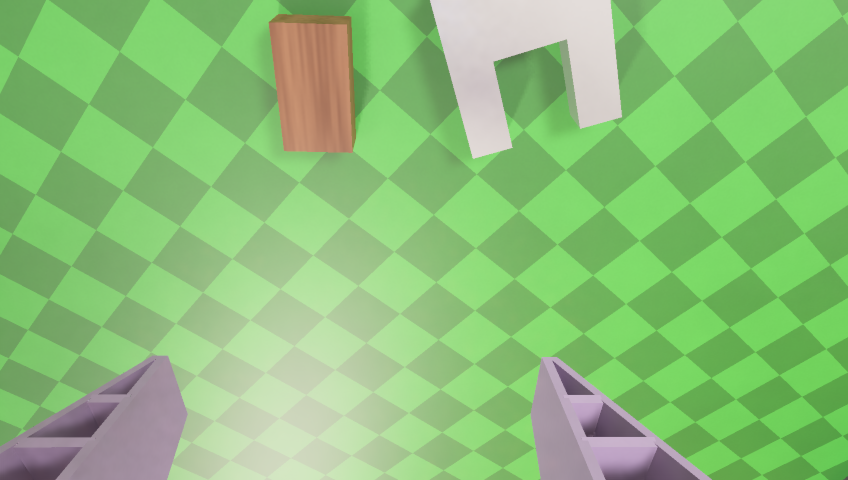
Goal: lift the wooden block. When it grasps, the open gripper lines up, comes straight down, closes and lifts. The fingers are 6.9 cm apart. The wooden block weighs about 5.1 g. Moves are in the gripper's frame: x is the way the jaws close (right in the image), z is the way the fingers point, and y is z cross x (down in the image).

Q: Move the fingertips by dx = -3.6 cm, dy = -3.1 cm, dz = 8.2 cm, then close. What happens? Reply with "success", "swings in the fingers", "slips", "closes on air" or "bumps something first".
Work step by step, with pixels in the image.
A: Open fingertips: (133, 89) and (373, 93)
Their height above the table: 0.5 cm
Way in: clear.
The fingers overlap it by 0.6 cm from their tips.
Width at the pads: 1.9 cm
Once gripped, the pads press on it head-on.
Weight: about 5.1 g
Center of mass: (316, 85), 0.2 cm horizontally from the middle of where it's gripped
The pads can hold that.
Answer: success

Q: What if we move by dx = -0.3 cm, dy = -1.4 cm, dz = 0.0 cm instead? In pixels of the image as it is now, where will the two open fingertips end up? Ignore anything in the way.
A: (144, 332) and (530, 334)

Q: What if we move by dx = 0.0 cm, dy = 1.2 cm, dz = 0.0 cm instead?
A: (192, 426) and (527, 427)

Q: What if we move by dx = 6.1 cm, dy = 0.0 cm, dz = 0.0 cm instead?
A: (492, 386) and (840, 387)
